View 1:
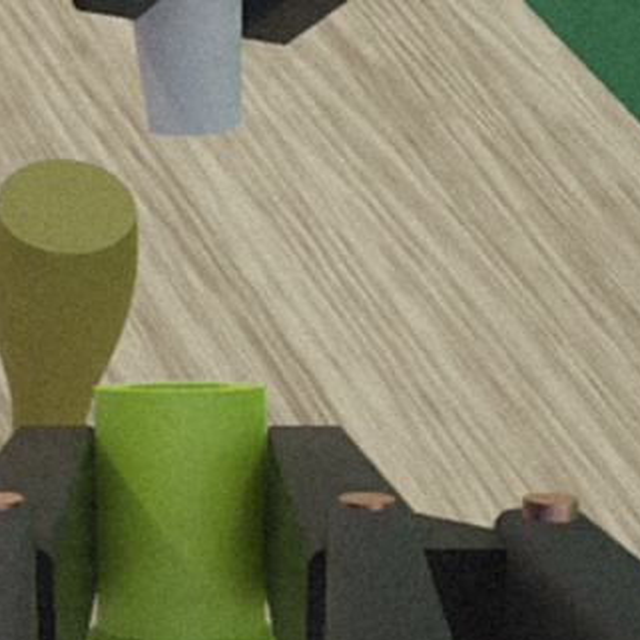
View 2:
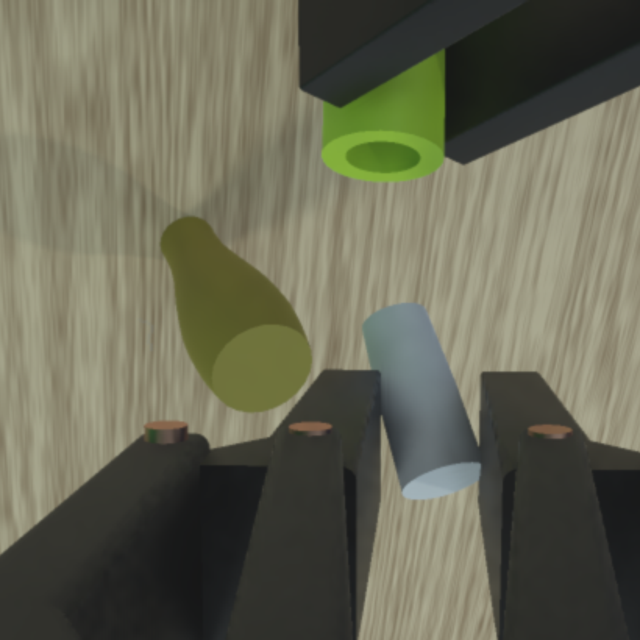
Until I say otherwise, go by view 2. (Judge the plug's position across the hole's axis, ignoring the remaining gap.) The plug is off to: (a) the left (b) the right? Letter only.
b

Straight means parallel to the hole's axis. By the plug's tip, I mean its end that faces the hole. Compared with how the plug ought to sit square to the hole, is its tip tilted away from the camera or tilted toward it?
Away from the camera

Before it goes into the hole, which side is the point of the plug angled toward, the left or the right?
It's angled toward the left.

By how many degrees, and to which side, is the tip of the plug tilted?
16° to the left

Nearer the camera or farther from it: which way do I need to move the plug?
Farther from it.

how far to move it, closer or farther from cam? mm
farther, 5.3 mm
